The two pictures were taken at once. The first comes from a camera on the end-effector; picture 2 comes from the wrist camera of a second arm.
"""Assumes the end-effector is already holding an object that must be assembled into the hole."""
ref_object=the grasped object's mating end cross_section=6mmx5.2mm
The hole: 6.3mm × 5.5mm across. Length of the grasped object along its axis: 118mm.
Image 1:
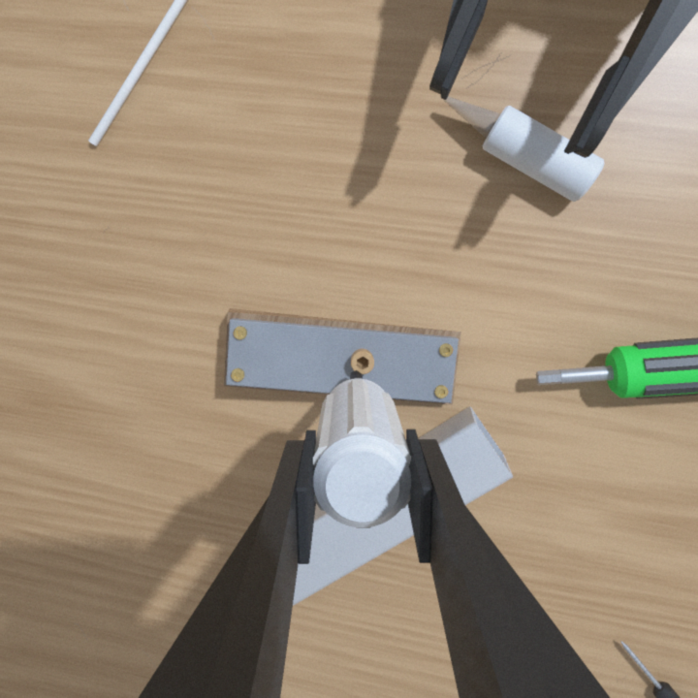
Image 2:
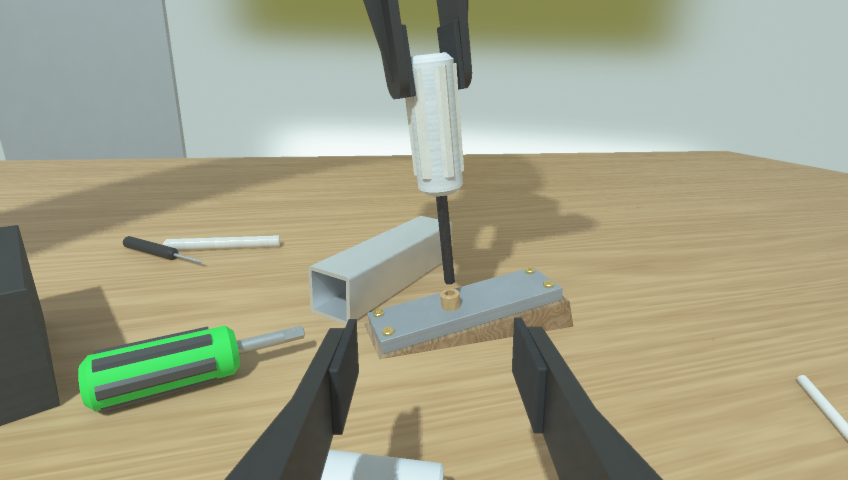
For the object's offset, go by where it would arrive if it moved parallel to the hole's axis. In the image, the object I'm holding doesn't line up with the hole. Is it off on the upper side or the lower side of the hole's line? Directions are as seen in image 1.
lower
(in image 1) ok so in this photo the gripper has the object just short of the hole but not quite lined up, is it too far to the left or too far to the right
too far to the left
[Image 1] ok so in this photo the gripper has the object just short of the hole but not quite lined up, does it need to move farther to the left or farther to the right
farther to the right
